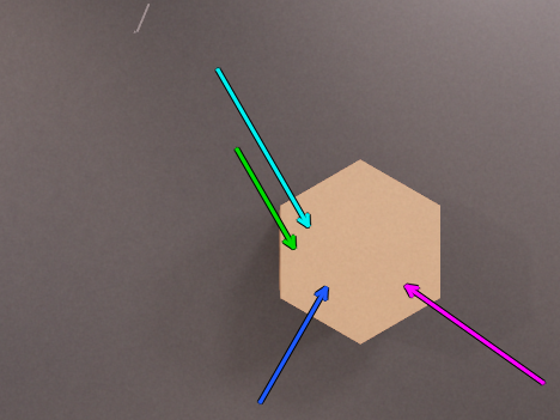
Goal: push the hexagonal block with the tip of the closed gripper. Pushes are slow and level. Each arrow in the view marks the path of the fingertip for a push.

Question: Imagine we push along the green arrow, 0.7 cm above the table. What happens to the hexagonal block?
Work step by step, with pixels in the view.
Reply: The push goes from (237, 149) to (293, 247).
In the view, it goes mostly down.
The center of mass is at (352, 250).
The push's line passes left of the center of mass.
Pushing down, left of the center of mass, turns it counterclockwise.
Answer: It slides, and turns counterclockwise by about 35° (seen from above).
